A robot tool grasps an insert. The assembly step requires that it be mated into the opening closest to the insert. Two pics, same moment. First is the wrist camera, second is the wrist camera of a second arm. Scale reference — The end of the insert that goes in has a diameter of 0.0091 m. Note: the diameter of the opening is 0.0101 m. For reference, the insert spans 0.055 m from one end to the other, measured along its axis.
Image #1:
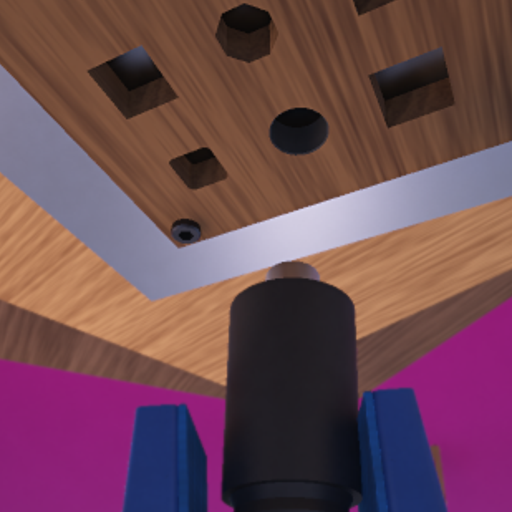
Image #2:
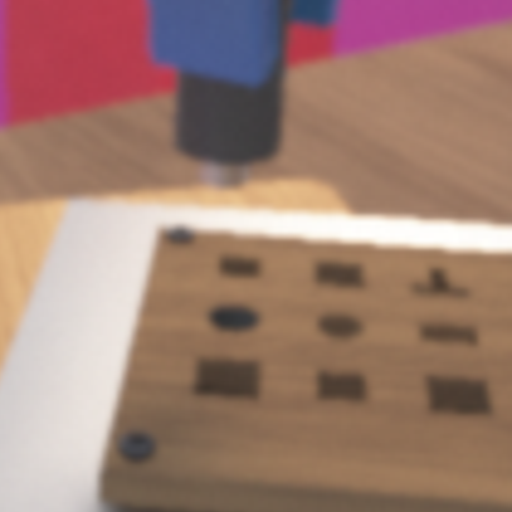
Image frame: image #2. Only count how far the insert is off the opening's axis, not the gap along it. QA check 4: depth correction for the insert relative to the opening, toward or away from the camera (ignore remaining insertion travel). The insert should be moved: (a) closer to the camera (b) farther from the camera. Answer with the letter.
a

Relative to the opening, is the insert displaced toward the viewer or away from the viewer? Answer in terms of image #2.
Away from the viewer

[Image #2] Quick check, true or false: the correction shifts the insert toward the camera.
True

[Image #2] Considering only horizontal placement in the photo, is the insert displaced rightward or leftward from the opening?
It's displaced leftward.

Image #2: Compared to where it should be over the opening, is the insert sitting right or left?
left

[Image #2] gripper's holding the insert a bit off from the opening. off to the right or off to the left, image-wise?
to the left

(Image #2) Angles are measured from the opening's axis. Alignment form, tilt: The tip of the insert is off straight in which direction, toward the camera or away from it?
The tip is off straight by 2° toward the camera.

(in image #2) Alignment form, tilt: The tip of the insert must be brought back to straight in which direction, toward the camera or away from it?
The tip must be brought back 2° away from the camera.

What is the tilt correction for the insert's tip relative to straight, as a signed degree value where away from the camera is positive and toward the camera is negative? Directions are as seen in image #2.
+2°
